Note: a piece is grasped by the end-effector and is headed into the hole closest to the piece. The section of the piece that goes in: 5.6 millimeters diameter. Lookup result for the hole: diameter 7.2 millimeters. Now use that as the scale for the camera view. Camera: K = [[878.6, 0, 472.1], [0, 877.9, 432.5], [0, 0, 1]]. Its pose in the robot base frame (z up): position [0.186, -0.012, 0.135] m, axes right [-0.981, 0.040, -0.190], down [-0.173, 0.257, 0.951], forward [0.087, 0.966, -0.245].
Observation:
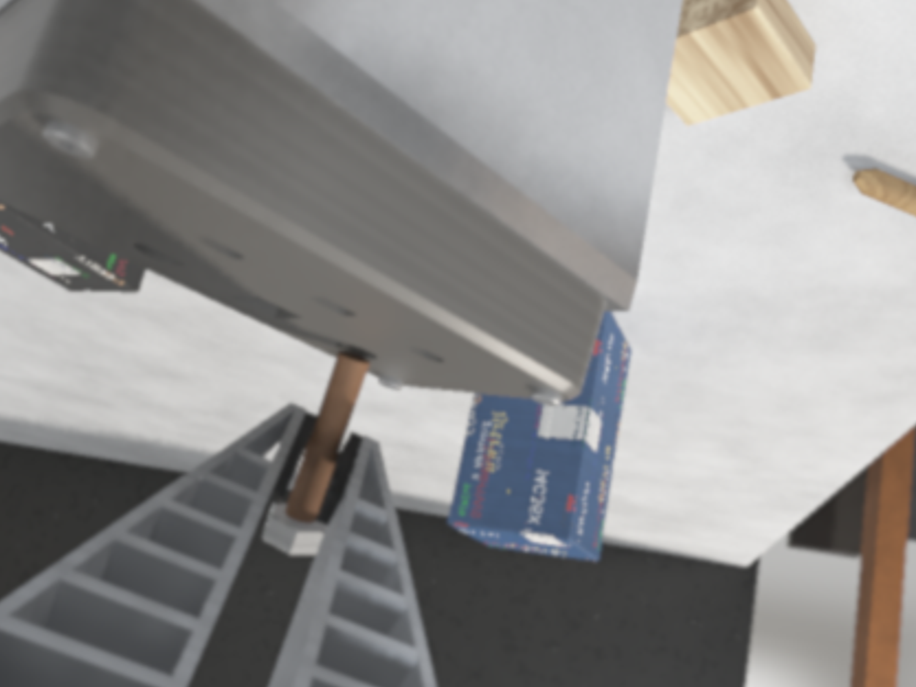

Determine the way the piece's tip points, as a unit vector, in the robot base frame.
[-0.20, -0.44, -0.87]

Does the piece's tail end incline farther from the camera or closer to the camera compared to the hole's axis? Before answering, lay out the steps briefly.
If it were straight, the piece would be seen about 79° from end-on
It's seen about 101° from end-on
Its tail end leans 101 - 79 = 22° farther from the camera, so its tip points closer to the camera
=> Farther

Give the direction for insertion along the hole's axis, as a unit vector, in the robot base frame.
[-0.11, -0.09, -0.99]

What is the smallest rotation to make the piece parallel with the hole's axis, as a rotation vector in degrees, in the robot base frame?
[21, -6, -2]

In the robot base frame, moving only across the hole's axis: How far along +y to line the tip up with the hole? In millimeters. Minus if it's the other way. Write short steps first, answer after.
Move right ≈ 0.0 mm, along [-0.96, 0.27, 0.08]
Move farther from the camera ≈ 0.3 mm, along [0.26, 0.96, -0.12]
y: 0.0 × 0.27 + 0.3 × 0.96 = 0.3 mm
=> +0.3

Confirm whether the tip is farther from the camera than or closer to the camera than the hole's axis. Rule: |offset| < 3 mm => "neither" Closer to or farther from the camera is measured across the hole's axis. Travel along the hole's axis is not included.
neither

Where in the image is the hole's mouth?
[356, 350]

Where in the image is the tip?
[354, 357]

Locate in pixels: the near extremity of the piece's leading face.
[353, 360]

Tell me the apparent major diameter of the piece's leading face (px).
34

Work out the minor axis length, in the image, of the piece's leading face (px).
7

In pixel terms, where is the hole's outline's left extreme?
[335, 343]

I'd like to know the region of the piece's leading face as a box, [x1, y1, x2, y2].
[338, 350, 370, 363]

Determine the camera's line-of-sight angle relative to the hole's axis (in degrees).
79

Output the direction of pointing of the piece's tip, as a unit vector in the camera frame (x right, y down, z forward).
[0.35, -0.91, -0.23]

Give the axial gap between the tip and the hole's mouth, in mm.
1.2

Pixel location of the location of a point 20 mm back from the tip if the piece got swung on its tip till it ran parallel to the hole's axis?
[316, 471]

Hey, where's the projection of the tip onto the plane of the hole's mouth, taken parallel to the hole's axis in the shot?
[356, 350]
